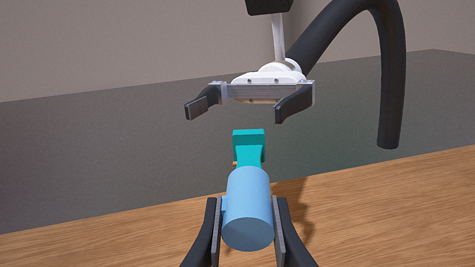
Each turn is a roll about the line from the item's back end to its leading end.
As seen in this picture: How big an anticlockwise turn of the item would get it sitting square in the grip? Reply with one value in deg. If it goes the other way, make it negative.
-3

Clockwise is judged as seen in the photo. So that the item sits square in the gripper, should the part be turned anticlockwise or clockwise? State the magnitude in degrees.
clockwise, 3 degrees
